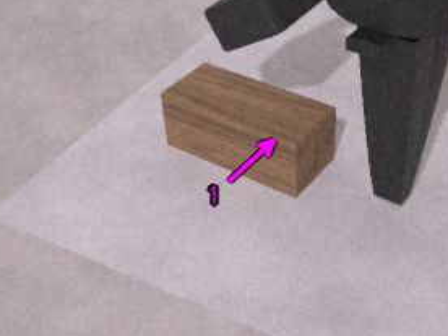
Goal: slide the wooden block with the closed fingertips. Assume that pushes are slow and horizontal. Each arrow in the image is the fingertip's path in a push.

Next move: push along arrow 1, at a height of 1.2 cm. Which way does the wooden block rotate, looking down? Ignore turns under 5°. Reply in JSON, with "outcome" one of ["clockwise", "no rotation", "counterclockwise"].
{"outcome": "counterclockwise"}
